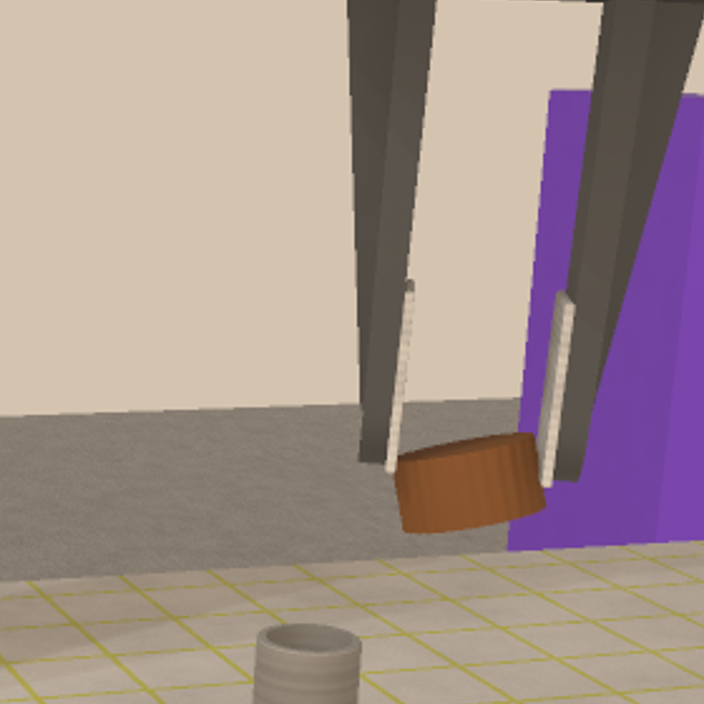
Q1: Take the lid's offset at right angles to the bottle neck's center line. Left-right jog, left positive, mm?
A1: 23 mm
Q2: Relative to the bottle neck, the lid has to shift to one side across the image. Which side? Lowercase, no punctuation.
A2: left
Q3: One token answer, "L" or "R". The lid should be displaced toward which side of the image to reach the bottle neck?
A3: L
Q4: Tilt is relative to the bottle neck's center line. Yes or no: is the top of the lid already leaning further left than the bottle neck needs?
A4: yes
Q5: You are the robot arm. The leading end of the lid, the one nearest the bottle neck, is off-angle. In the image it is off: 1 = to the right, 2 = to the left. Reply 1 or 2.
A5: 1
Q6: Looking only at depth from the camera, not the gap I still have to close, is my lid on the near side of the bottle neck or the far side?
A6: It's on the far side.
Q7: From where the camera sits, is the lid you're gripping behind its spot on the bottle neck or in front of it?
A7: Behind
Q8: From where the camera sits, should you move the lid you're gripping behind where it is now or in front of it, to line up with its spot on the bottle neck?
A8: In front
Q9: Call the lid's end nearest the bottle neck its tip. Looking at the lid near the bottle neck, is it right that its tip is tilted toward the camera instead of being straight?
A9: Yes
